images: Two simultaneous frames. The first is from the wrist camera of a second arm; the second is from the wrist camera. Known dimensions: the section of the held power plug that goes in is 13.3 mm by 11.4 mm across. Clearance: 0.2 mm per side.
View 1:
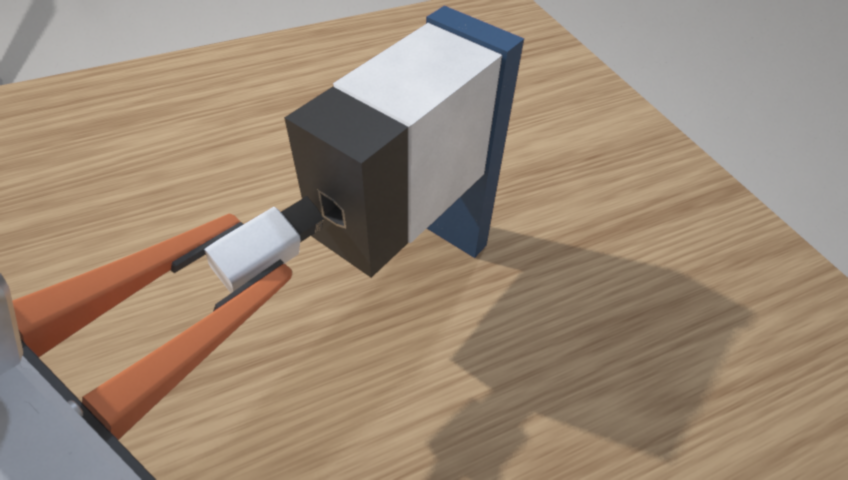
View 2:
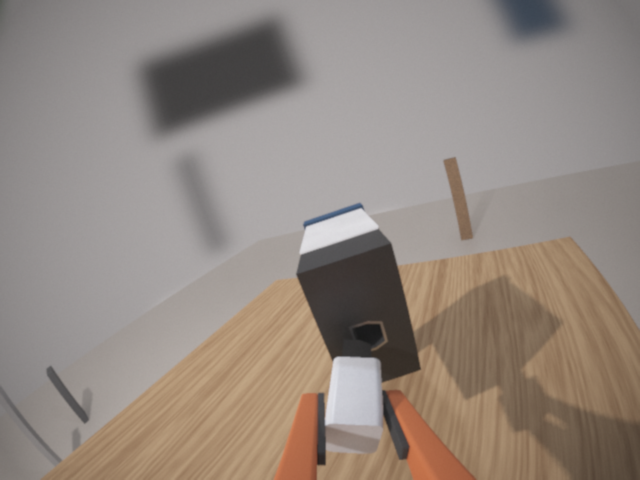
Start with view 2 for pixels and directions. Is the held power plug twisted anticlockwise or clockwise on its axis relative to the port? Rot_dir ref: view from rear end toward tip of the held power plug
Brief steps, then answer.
Across its tip, its midline runs from (343, 351) to (370, 352)
Matched to the port, that would run from (343, 354) to (369, 349)
So it's rolled about 19° clockwise
Final answer: clockwise

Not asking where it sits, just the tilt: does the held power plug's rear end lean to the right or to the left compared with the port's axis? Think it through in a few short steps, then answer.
Tip at (356, 351)
30 mm back along its center line: (354, 406)
If it were straight, that would be at (365, 403)
The difference has a component of 11.8 px to the left
At about 2.99 px/mm, that's 11.8 / 2.99 = 3.9 mm
Its rear end leans asin(3.9 / 30) = 7° that way, so its tip points to the right
Final answer: left

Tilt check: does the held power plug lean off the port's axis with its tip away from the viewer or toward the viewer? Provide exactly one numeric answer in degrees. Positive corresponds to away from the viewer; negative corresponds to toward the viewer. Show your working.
Tip at (356, 351)
30 mm back along its center line: (354, 406)
If it were straight, that would be at (365, 403)
The difference has a component of 1.3 px away from the viewer
At about 1.83 px/mm, that's 1.3 / 1.83 = 0.7 mm
Its rear end leans asin(0.7 / 30) = 1° that way, so its tip points toward the viewer
Final answer: -1

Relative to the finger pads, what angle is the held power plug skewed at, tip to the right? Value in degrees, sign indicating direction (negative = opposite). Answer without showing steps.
7

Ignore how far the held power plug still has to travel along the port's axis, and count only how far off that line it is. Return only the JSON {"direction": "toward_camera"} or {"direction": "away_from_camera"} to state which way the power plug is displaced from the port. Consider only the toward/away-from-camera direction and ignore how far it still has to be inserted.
{"direction": "away_from_camera"}

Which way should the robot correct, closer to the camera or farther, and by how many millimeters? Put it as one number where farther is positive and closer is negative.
-3.7 mm

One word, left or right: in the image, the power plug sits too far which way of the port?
left

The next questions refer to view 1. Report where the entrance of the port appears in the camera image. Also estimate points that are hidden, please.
(332, 211)

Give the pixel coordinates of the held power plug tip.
(314, 213)

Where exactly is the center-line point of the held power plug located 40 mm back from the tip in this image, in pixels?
(228, 267)

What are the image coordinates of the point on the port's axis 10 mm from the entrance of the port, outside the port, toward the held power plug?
(314, 225)

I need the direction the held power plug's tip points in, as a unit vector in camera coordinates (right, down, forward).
[0.72, -0.53, 0.44]

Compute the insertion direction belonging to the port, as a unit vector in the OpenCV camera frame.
[0.62, -0.60, 0.51]

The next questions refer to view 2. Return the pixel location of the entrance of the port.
(369, 336)

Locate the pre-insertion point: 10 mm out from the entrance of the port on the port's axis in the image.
(373, 350)

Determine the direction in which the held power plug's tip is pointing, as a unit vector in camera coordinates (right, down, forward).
[0.13, -0.30, 0.94]

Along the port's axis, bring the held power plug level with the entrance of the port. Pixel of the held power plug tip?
(355, 346)

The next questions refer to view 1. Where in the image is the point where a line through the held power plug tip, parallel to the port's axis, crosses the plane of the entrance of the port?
(321, 208)
